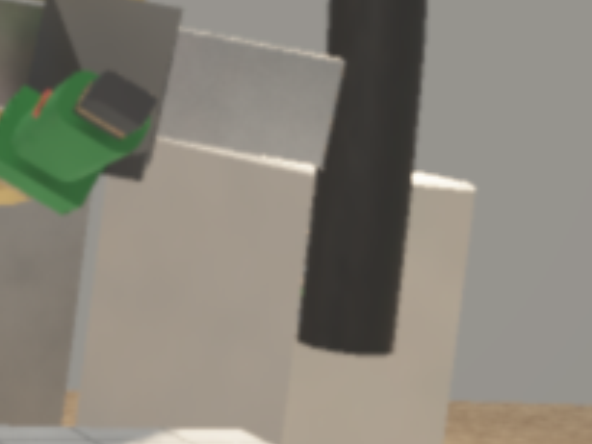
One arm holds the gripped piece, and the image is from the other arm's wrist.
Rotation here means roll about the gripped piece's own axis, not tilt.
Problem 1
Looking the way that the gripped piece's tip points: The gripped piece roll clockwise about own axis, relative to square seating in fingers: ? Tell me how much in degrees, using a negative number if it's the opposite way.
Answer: -21

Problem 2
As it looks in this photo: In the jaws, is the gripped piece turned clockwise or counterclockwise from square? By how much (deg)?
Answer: 21° clockwise
